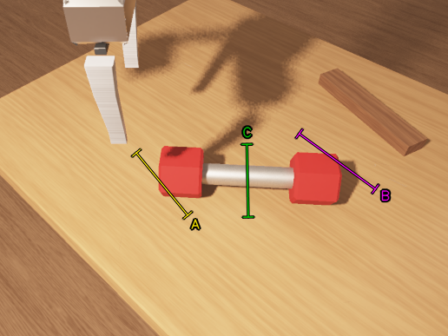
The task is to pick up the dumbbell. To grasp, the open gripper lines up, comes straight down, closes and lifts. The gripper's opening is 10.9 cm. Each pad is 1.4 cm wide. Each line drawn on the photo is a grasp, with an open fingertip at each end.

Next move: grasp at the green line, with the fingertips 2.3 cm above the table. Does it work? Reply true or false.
true
